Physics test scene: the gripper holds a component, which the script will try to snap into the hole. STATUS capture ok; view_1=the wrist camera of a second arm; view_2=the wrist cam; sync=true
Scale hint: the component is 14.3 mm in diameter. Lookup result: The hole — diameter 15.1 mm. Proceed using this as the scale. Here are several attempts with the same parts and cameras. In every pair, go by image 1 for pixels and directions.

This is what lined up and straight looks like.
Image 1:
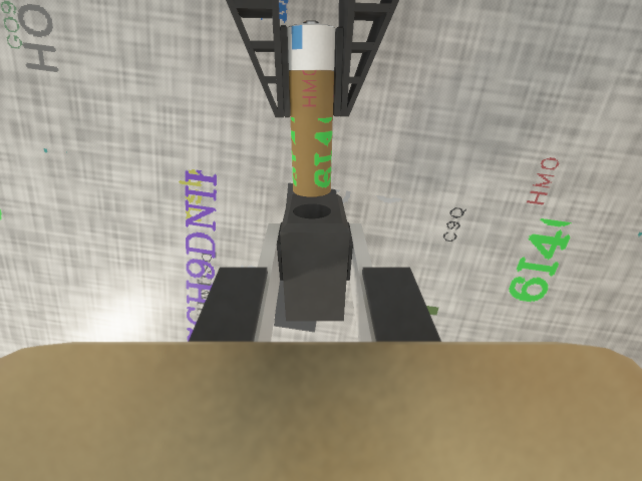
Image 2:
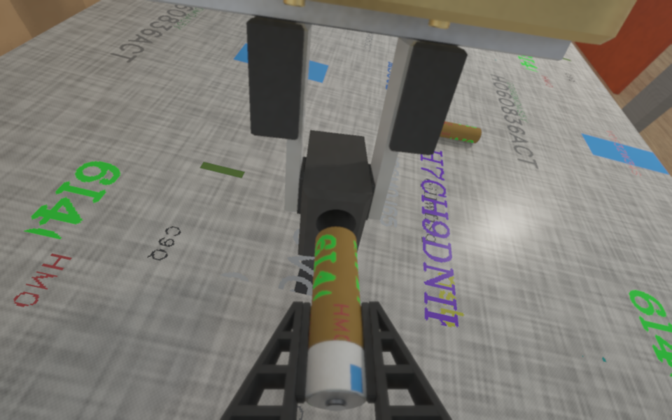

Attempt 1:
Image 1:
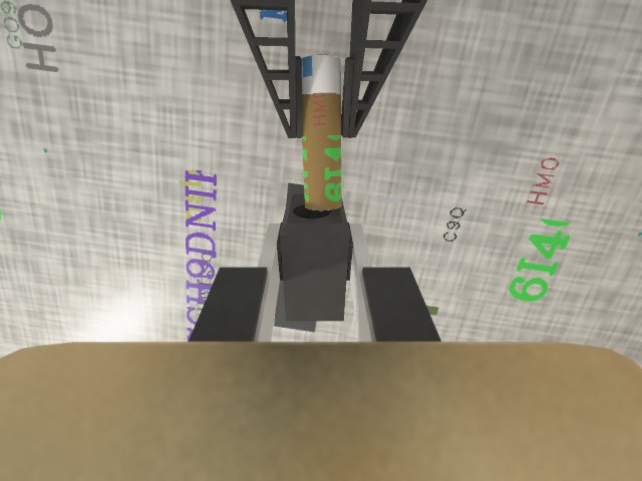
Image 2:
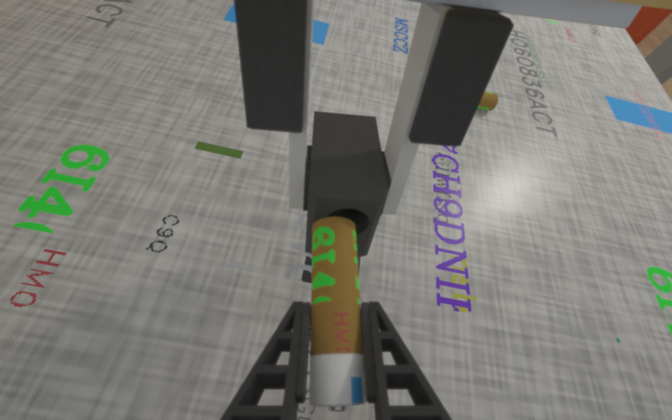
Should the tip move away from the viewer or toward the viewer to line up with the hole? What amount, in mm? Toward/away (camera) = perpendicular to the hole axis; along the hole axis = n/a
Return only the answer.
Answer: toward, 0.4 mm

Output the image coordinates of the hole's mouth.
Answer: x=312, y=210

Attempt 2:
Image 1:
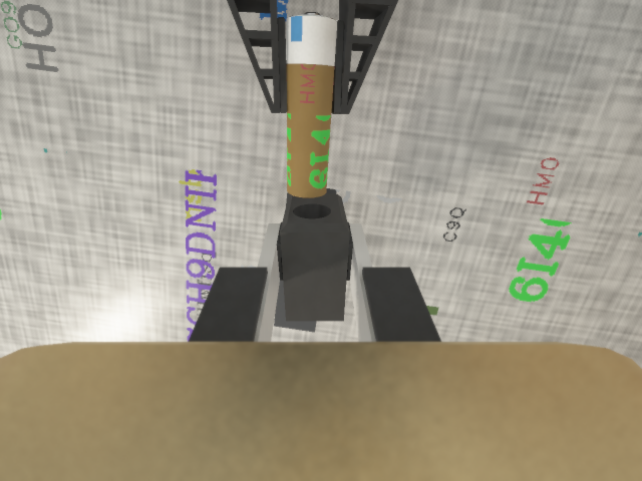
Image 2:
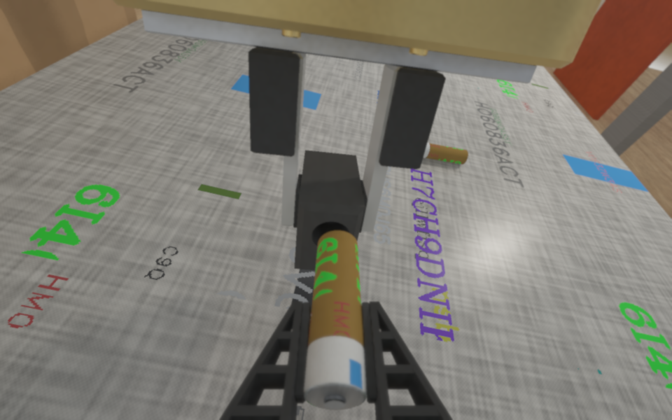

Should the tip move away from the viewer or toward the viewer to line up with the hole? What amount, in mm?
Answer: away, 4.5 mm

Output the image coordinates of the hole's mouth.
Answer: x=312, y=210
